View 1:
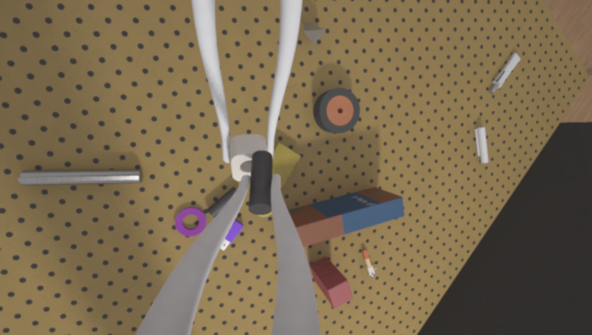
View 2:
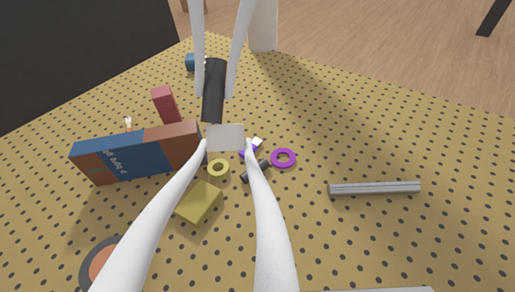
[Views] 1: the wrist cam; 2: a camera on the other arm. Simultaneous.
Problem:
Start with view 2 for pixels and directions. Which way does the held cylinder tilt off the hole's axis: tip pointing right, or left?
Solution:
left
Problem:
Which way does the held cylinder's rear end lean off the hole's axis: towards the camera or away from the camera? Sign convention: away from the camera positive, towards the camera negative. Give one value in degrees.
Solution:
-2
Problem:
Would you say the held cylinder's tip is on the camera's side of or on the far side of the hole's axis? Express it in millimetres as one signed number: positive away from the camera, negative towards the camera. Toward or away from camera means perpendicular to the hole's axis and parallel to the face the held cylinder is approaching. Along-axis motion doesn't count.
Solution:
-10.8
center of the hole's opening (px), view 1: (250, 167)
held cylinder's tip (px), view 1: (262, 156)
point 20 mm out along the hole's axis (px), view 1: (253, 193)
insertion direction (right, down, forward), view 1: [-0.17, -0.81, 0.56]
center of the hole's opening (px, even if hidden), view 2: (224, 125)
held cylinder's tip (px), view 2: (211, 122)
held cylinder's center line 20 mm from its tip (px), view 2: (214, 89)
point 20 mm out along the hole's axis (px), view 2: (223, 94)
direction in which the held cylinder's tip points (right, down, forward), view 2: [-0.09, 0.99, 0.04]
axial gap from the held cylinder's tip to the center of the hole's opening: 1.0 mm
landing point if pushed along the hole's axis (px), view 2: (211, 124)
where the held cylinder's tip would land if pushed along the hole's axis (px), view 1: (262, 155)
